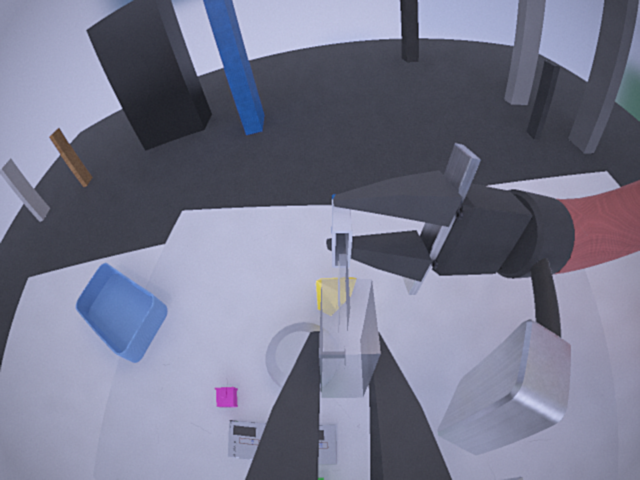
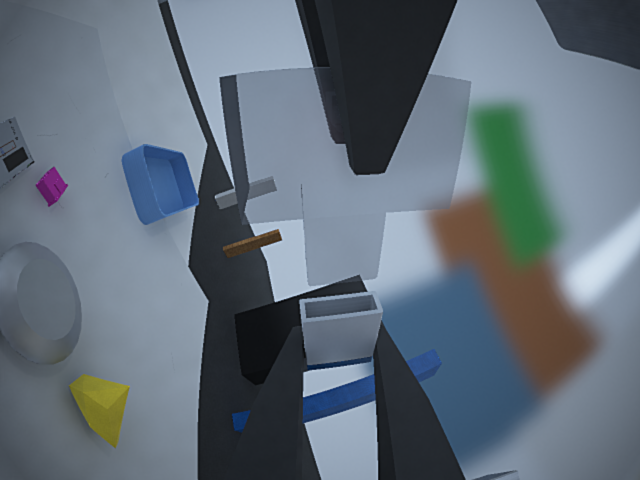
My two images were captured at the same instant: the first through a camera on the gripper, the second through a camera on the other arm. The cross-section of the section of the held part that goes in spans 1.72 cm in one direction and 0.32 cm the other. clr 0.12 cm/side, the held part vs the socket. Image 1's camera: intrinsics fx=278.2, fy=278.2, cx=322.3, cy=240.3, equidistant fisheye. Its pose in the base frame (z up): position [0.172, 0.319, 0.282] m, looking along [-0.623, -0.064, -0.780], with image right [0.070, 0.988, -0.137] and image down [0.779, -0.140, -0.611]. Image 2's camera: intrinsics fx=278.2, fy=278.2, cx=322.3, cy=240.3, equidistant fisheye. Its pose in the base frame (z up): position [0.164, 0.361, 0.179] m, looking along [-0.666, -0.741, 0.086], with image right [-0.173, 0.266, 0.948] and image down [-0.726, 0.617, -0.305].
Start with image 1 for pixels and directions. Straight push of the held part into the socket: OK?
Yes. It's lined up and straight, so slide it straight in.
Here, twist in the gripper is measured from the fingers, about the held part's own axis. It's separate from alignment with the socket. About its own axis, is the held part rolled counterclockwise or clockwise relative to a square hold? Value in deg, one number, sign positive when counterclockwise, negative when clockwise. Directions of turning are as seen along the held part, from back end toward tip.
0.0
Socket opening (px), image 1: (341, 250)
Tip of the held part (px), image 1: (342, 268)
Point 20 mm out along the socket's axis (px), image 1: (342, 286)
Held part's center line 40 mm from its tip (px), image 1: (345, 359)
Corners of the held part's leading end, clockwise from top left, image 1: (339, 253), (347, 253), (345, 281), (338, 281)
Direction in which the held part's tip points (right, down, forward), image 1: [0.02, -0.66, 0.75]
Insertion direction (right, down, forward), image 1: [0.02, -0.66, 0.75]
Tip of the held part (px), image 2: (342, 278)
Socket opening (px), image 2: (340, 306)
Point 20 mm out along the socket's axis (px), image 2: (343, 248)
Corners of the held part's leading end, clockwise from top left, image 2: (308, 277), (372, 270), (375, 278), (309, 286)
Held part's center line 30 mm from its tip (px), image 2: (345, 161)
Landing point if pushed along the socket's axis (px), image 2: (340, 306)
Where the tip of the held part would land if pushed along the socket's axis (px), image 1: (341, 250)
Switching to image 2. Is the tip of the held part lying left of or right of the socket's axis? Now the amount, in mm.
0.0 mm
